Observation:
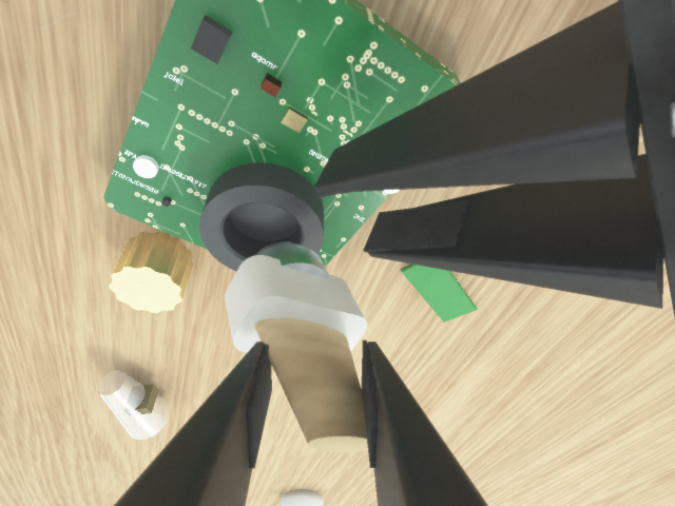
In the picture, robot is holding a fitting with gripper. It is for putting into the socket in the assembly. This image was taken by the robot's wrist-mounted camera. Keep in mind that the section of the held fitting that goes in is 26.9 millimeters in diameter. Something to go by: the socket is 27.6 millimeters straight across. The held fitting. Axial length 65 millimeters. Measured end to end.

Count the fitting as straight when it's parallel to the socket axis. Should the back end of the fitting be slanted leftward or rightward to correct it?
It should be slanted leftward.
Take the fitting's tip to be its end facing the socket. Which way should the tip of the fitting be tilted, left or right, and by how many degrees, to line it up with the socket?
Right, 15.9 degrees
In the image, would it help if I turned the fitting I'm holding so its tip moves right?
Yes
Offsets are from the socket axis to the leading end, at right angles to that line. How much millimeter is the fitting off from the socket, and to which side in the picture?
7.6 mm to the right
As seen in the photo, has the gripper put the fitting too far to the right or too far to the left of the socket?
It has put it too far to the right.
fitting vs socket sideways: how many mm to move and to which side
7.6 mm, left
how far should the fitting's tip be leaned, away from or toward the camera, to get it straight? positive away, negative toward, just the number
-10.4°
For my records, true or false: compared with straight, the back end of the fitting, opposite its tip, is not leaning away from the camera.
True
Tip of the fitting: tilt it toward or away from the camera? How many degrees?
Toward, 10.4°
